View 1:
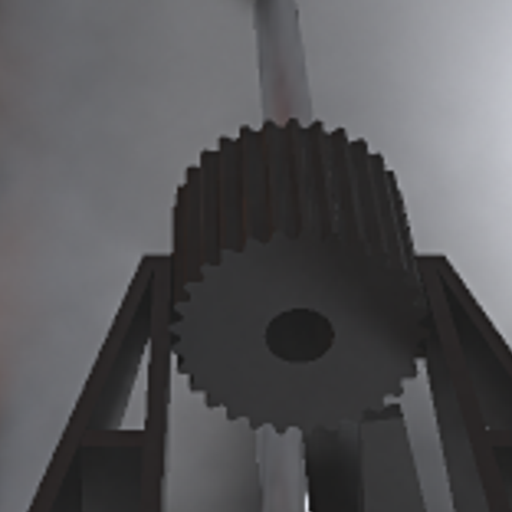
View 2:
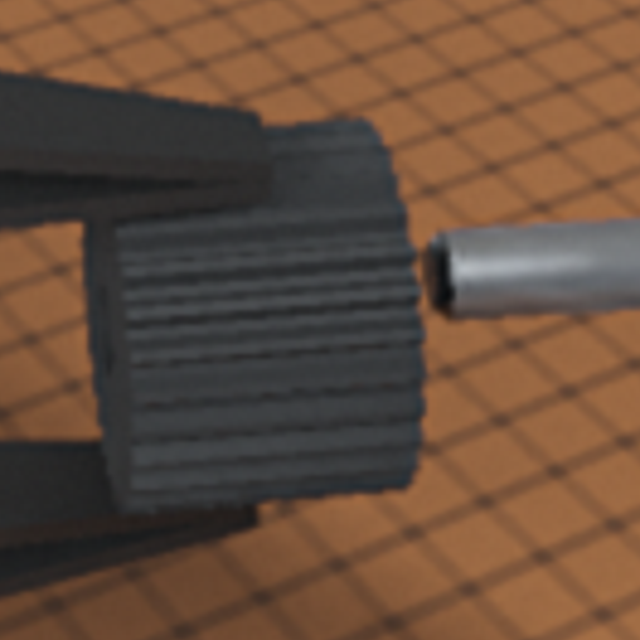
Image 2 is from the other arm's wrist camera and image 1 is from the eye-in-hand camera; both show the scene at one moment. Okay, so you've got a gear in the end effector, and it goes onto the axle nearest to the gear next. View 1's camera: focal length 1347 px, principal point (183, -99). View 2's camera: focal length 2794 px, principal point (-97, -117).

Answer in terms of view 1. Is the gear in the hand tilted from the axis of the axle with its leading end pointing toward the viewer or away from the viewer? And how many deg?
Toward, 1.5°

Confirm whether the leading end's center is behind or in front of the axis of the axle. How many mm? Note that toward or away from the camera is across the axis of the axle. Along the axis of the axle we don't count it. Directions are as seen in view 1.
Behind, 0.8 mm

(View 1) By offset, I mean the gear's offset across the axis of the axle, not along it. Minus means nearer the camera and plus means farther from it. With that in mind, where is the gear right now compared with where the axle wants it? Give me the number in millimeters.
+0.8 mm

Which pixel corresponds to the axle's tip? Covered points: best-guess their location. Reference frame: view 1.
(296, 190)

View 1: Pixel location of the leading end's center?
(287, 215)

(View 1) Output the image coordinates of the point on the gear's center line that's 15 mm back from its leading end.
(297, 318)

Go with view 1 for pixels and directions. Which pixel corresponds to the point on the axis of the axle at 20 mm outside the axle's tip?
(311, 321)

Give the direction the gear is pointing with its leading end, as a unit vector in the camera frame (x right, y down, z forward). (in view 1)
[0.01, -0.40, 0.92]

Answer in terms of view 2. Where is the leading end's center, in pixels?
(381, 302)

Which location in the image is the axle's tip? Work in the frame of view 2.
(428, 276)

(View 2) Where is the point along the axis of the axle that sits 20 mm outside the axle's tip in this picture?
(108, 297)

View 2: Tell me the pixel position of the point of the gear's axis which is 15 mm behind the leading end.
(141, 321)

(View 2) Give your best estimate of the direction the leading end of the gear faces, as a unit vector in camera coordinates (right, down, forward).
[1.00, -0.07, 0.05]

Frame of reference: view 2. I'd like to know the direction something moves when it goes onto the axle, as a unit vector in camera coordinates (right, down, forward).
[1.00, -0.06, 0.03]

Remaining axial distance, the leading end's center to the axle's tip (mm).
3.1 mm

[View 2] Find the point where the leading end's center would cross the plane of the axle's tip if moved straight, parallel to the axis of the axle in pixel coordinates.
(430, 299)

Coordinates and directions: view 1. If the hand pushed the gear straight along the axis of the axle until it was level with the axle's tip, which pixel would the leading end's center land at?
(286, 197)
